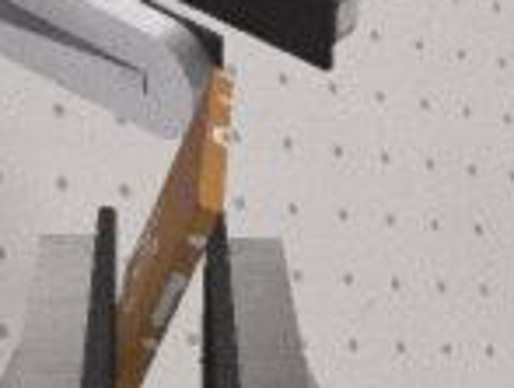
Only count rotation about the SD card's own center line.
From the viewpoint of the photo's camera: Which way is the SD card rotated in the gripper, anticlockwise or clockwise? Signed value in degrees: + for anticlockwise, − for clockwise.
-20.7
